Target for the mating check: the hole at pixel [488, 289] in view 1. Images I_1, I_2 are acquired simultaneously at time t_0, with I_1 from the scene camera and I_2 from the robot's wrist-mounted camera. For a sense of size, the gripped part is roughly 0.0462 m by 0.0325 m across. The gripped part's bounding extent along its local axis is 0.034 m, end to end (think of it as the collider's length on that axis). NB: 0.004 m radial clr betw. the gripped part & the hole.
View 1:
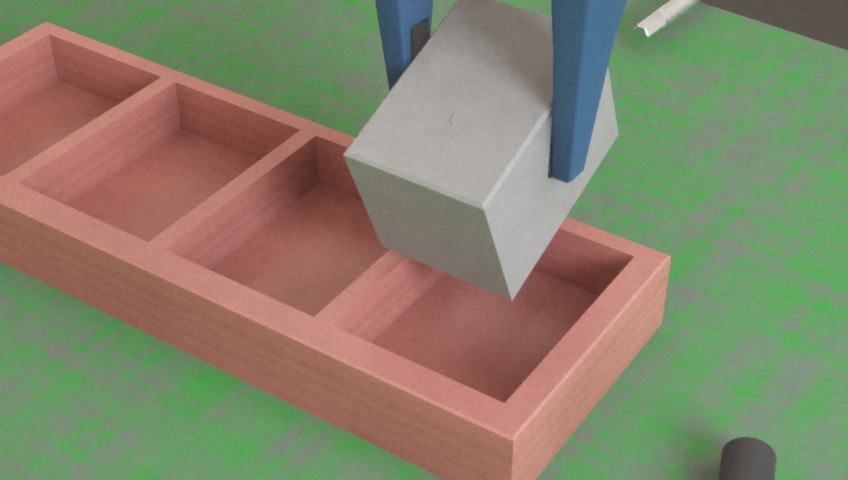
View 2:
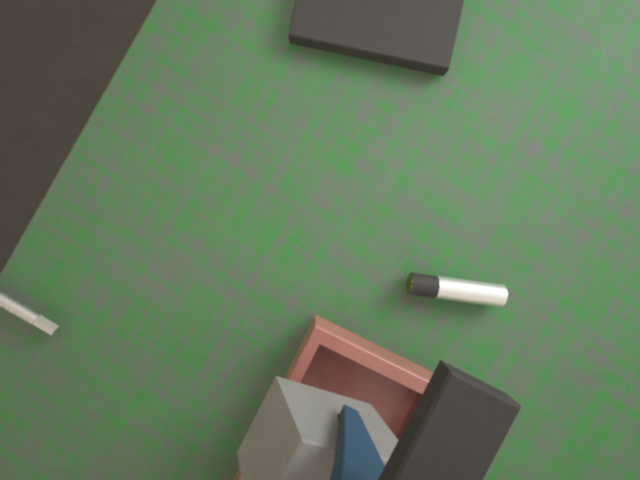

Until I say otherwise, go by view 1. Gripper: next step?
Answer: Swing the gripped part's rear end 10.9 degrees right and 19.2 degrees away from the camera, pivoting on its leading end. Shift the gripped part 20 mm toward the camera. Then push it straight in.
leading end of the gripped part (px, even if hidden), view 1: (501, 191)
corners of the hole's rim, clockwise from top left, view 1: (332, 325), (474, 195), (634, 256), (504, 403)
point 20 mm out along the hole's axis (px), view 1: (491, 212)
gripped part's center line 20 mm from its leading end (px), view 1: (485, 135)
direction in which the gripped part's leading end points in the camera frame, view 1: [0.21, 0.55, 0.81]
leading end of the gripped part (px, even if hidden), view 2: (307, 425)
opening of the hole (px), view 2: (355, 413)
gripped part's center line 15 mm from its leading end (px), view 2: (320, 454)
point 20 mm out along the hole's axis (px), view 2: (360, 441)
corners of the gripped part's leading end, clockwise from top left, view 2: (276, 377), (368, 404), (334, 468), (239, 449)
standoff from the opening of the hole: 11 mm
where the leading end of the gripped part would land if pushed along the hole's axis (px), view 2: (308, 411)
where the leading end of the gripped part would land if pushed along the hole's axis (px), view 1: (499, 232)
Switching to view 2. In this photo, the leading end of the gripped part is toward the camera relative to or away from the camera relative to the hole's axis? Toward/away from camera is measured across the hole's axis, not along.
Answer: toward
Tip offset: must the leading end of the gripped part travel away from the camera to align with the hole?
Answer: yes
